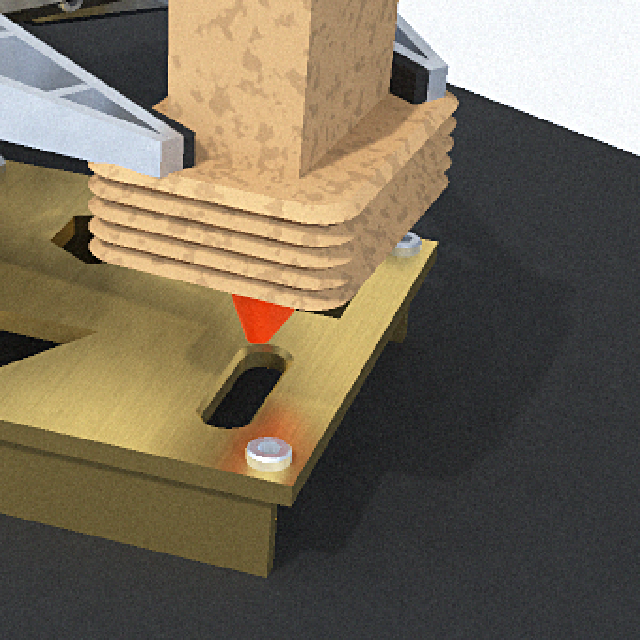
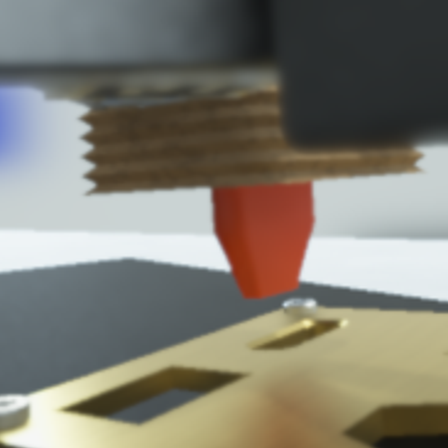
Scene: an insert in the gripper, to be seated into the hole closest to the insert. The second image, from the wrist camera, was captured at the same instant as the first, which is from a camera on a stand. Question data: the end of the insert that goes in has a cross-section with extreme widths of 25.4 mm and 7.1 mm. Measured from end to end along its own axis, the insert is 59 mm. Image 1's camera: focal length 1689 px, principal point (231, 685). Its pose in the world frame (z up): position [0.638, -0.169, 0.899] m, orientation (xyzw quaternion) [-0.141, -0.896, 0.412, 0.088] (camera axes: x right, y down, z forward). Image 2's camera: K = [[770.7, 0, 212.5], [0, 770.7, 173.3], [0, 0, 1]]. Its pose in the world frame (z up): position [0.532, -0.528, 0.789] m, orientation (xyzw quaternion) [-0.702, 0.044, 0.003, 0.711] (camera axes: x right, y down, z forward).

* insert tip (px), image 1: (269, 324)
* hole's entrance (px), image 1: (246, 384)
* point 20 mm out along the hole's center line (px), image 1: (252, 269)
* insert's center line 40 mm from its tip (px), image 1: (285, 73)
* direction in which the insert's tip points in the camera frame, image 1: [-0.04, 0.76, 0.65]
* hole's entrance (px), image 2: (298, 333)
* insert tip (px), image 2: (271, 292)
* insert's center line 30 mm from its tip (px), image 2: (259, 121)
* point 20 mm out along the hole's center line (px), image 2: (291, 221)
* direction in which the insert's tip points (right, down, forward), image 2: [0.07, 1.00, -0.01]
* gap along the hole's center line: 8.2 mm
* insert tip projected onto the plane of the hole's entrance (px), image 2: (274, 339)
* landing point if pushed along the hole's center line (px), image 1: (267, 369)
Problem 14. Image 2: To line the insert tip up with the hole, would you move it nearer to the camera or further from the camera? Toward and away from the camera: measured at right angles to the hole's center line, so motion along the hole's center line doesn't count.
further
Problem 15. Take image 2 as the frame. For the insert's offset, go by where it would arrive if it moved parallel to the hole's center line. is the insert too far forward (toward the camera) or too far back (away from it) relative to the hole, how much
too far forward, 4.3 mm
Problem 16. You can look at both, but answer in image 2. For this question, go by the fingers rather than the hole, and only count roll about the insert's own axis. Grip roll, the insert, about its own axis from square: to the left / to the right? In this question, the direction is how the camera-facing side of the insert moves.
right
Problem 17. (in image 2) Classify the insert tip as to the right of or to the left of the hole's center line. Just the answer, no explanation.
left
